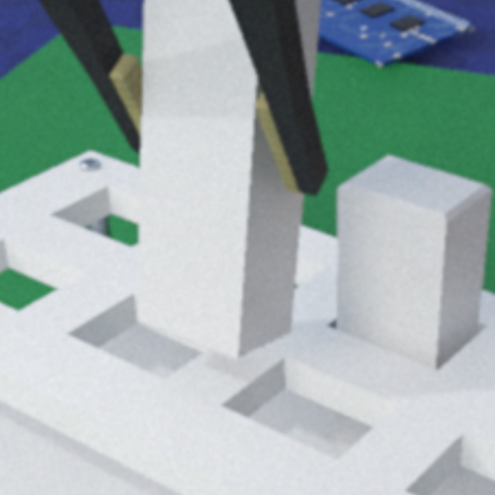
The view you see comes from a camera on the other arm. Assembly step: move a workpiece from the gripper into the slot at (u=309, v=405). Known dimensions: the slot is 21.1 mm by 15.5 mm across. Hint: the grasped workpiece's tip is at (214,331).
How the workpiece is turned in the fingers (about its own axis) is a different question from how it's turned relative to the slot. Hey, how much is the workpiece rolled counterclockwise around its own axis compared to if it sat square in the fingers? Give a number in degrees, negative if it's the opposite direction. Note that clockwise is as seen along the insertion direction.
-7
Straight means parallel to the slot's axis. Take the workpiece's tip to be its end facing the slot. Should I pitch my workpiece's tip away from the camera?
Yes.
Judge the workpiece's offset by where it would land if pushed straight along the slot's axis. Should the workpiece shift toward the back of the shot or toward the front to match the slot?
Toward the front
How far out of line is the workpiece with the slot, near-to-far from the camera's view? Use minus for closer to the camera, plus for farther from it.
+10.6 mm
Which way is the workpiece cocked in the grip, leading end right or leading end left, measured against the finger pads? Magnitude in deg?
0 deg
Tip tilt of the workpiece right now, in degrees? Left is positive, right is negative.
+6°
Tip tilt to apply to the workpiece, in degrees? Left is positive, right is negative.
-6°
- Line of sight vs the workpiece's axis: 66 deg
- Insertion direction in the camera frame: [-0.01, 0.80, 0.60]
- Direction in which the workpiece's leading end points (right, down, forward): [-0.10, 0.89, 0.45]
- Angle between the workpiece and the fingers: 38 deg
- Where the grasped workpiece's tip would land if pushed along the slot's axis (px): (216,367)
